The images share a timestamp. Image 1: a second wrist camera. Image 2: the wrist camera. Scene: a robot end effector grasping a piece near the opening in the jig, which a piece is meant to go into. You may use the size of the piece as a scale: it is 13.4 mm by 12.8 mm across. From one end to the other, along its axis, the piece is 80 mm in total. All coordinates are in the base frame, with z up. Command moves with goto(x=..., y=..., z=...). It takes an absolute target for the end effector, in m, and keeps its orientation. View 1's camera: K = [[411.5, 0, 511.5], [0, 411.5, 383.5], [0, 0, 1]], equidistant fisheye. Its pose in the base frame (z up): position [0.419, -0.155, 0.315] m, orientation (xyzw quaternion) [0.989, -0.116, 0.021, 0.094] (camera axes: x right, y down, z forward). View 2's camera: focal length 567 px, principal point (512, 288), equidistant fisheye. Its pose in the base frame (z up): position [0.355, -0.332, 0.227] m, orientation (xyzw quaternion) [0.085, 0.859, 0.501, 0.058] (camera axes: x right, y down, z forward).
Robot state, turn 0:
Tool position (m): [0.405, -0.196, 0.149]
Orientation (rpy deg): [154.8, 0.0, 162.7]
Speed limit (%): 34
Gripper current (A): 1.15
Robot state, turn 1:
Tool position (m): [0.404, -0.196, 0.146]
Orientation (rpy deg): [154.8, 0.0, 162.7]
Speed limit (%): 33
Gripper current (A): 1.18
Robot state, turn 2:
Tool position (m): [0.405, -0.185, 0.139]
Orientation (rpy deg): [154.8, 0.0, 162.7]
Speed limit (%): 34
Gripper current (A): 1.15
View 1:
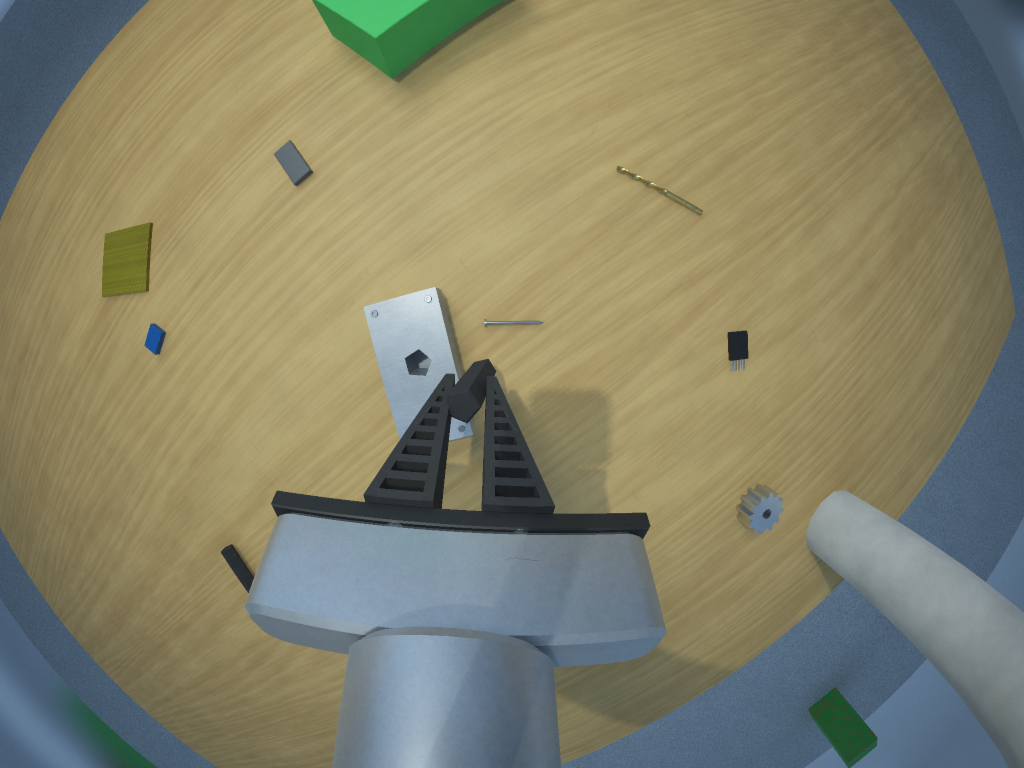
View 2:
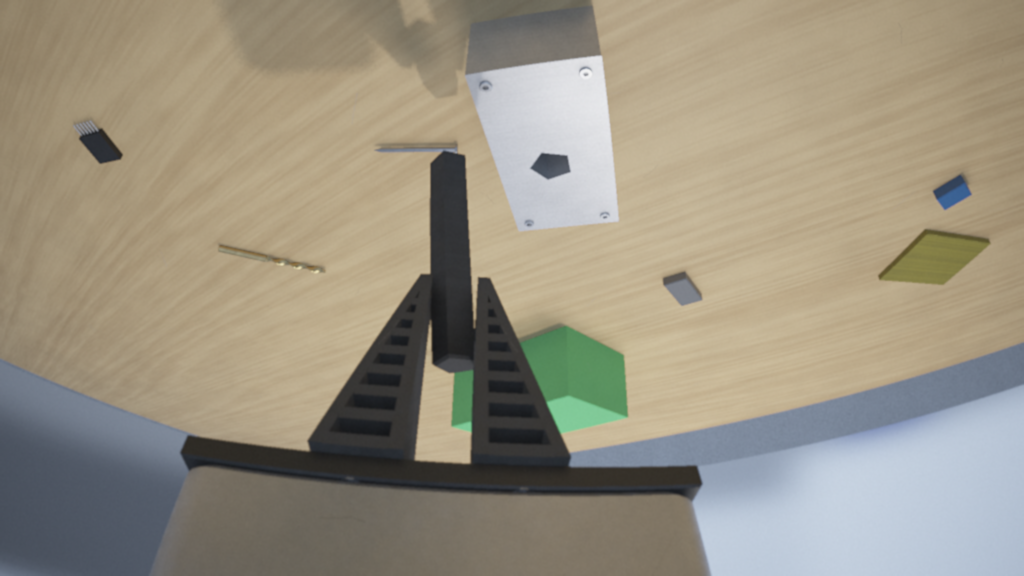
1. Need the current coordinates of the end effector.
[0.405, -0.185, 0.139]

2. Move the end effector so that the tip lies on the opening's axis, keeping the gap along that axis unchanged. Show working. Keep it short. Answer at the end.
Now at [0.405, -0.185, 0.139]
Move by [-0.036, 0.012, 0.000]
x: 0.405 - 0.036 = 0.369
y: -0.185 + 0.012 = -0.173
z: 0.139 + 0.000 = 0.139
Answer: goto(x=0.369, y=-0.173, z=0.139)

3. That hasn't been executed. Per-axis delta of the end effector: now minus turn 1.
[0.001, 0.011, -0.007]
